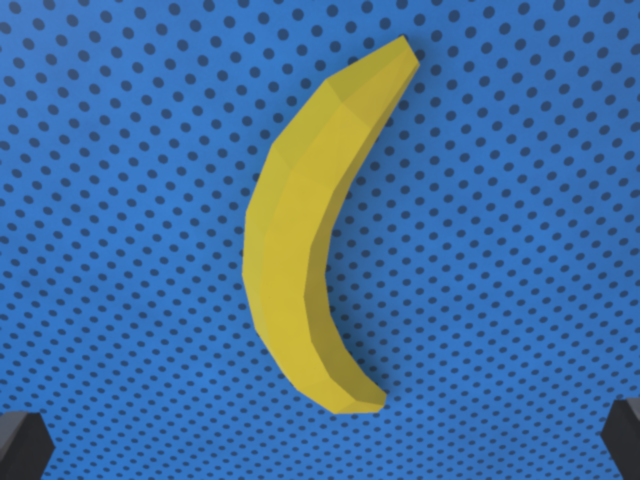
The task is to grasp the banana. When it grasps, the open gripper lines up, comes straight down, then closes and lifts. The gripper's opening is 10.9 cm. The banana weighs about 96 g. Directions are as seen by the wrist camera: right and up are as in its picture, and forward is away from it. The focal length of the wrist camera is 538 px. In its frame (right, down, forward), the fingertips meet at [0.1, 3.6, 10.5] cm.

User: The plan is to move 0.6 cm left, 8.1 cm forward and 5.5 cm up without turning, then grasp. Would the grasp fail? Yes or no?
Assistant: Yes

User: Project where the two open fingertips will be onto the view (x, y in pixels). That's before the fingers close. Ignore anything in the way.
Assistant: [148, 187] and [463, 180]

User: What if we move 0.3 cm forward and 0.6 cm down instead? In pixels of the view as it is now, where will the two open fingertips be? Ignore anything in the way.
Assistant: [56, 453] and [597, 441]

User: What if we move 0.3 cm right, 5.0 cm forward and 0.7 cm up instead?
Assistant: [145, 343] and [523, 335]
